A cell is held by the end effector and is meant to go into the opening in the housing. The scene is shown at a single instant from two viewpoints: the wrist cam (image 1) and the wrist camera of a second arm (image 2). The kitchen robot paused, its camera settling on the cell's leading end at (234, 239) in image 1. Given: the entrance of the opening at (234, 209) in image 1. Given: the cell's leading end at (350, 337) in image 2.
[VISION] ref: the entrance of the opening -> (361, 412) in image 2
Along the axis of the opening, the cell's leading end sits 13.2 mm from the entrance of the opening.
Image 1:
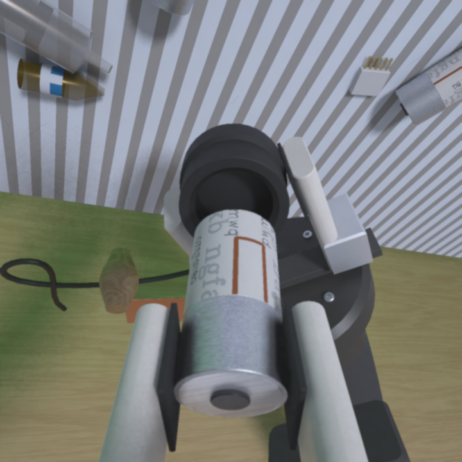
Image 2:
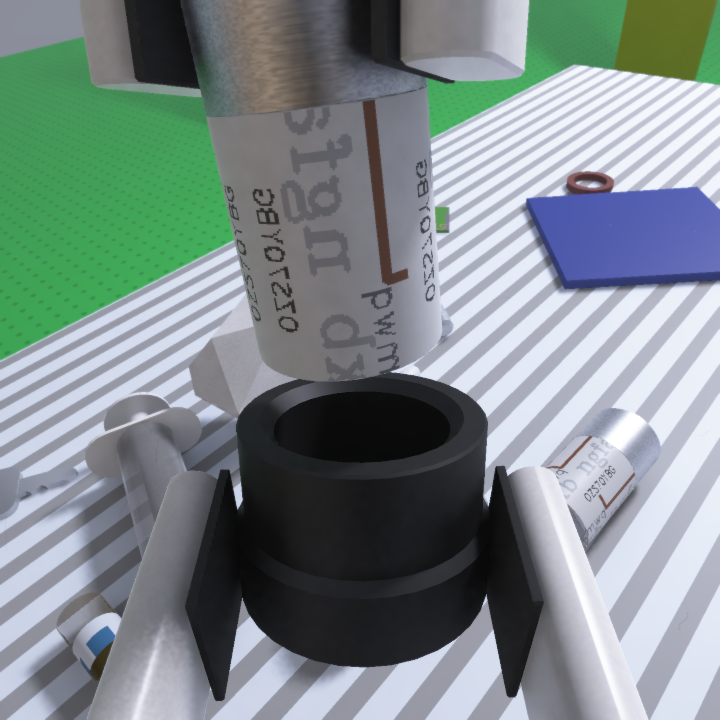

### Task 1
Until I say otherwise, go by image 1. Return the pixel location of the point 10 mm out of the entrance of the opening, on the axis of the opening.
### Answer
(234, 224)
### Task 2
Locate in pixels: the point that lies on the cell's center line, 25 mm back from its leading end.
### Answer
(233, 304)
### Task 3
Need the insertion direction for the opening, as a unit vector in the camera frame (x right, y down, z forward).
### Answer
[-0.01, -0.56, 0.83]
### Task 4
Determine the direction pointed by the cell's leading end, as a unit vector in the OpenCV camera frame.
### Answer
[0.03, -0.69, 0.72]
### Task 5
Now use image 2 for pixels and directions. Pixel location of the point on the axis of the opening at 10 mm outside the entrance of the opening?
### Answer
(360, 351)
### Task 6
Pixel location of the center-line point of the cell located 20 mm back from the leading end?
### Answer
(330, 195)
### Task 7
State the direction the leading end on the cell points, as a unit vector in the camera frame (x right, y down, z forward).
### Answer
[0.12, 0.88, 0.46]
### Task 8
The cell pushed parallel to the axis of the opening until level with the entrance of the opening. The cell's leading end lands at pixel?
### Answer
(352, 421)
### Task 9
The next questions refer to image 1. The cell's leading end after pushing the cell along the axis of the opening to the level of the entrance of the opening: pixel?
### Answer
(234, 217)
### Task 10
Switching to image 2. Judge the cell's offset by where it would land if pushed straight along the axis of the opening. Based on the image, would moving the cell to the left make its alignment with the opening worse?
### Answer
Yes
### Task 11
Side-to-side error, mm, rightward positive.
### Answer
-1.5 mm
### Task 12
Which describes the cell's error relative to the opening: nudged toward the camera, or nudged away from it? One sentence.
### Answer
It's nudged toward the camera.
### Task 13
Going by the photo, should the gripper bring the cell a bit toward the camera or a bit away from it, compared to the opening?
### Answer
A bit away from the camera, 3.1 mm.
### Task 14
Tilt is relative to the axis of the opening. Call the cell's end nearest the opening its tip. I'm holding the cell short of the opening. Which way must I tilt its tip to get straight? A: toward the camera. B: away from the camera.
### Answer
A
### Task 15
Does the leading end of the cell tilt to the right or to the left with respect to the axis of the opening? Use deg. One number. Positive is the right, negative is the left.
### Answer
6
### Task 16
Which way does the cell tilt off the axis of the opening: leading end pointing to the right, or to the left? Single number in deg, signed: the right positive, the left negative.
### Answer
6
